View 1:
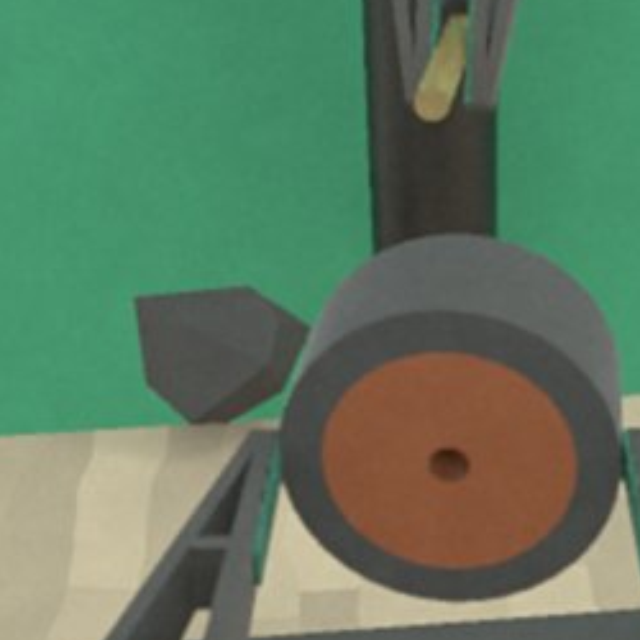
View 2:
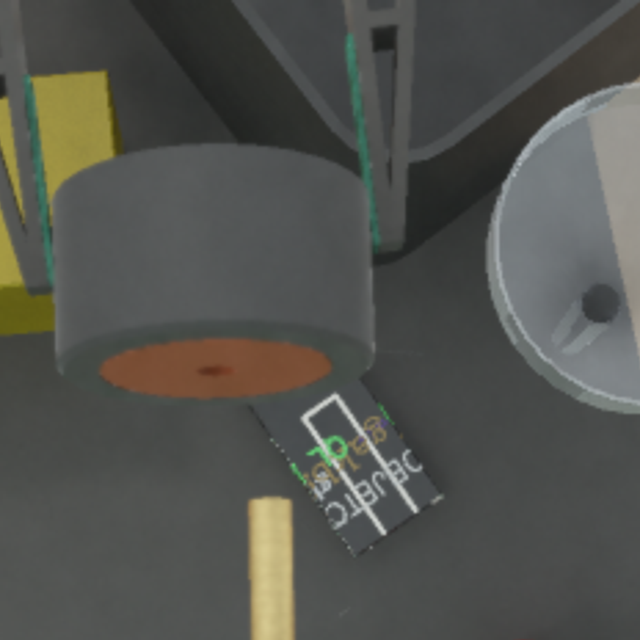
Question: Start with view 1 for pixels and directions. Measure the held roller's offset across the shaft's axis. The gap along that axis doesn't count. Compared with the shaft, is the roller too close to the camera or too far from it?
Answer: Too far
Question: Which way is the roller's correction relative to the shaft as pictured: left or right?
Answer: Left
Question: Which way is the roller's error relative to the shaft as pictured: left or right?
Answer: Right
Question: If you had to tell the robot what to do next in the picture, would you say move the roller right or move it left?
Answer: I'd say move it left.
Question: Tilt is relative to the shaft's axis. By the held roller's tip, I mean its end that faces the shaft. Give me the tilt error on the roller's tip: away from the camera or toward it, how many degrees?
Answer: Toward the camera, 2°
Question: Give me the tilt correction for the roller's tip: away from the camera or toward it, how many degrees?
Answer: Away from the camera, 2°
